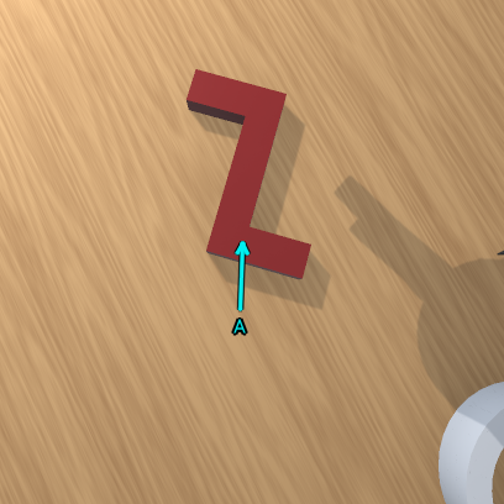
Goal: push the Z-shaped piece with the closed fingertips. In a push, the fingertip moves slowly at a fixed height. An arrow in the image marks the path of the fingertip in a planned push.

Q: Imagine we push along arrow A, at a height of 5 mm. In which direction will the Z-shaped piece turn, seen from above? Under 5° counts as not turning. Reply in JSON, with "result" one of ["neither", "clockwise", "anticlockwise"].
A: {"result": "neither"}
